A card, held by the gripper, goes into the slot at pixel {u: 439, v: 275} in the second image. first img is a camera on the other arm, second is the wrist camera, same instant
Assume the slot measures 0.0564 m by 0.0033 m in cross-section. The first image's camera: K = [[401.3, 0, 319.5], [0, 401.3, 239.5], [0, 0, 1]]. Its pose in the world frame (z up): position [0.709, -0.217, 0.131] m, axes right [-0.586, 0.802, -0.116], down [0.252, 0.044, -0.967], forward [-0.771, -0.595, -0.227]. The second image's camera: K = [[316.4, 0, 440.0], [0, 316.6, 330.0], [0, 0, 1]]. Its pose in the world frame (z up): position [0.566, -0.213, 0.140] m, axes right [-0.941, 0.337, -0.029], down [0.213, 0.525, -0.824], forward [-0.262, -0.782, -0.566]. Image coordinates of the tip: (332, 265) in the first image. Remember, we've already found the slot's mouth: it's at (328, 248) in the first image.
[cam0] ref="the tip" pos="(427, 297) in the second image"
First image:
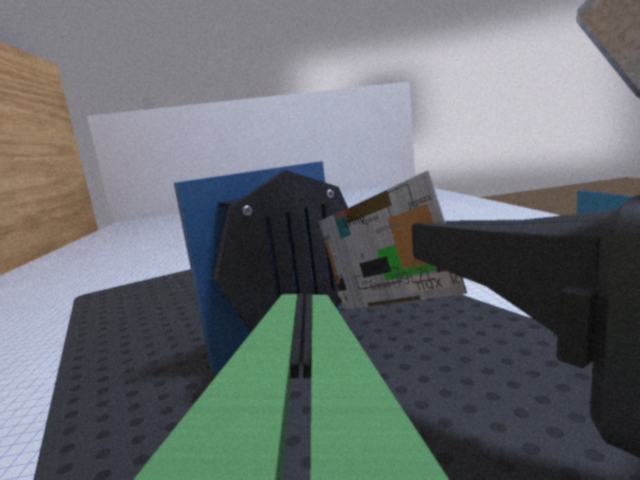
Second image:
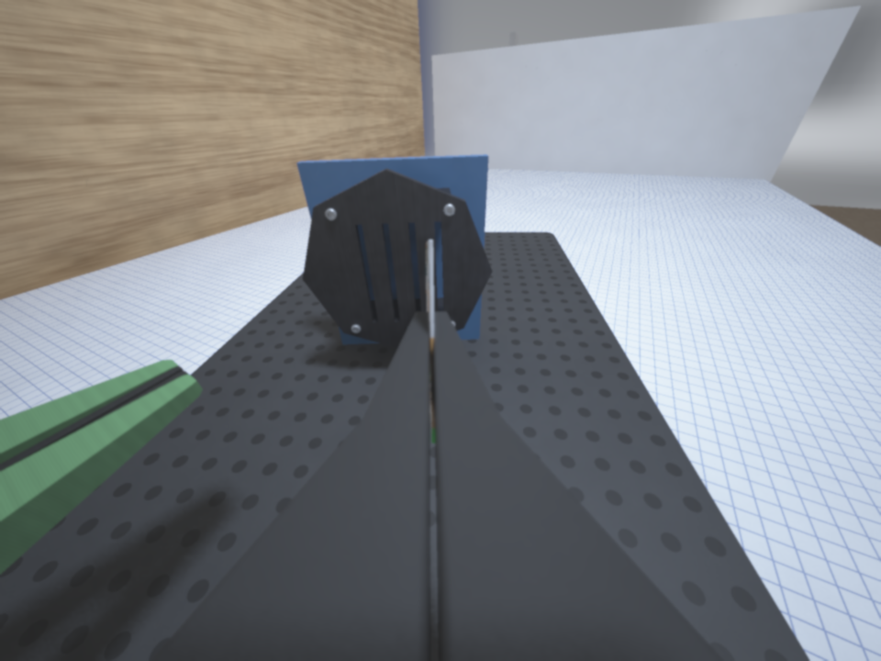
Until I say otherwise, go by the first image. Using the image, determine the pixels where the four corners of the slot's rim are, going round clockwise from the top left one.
(320, 204), (325, 203), (335, 290), (330, 292)
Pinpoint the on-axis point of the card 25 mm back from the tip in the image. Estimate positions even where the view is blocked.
(358, 257)
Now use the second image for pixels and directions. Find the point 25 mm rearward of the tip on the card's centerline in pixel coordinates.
(428, 306)
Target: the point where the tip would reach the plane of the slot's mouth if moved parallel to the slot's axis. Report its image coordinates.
(427, 287)
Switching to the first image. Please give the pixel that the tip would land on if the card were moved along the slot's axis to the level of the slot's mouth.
(320, 261)
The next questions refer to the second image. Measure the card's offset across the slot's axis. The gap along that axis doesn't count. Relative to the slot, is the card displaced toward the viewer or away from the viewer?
Away from the viewer
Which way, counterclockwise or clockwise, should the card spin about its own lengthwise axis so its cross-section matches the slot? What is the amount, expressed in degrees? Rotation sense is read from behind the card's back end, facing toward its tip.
2.1° counterclockwise
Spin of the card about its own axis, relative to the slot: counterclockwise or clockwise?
clockwise
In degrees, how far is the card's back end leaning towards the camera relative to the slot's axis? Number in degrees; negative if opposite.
19.4
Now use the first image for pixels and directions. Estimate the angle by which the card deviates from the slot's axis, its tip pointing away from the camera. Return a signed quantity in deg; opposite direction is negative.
6.7
